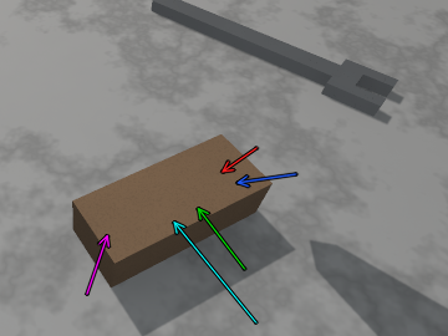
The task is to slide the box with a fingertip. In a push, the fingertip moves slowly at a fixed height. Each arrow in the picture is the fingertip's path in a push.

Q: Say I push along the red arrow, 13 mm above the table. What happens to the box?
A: It slides along with almost no turn.
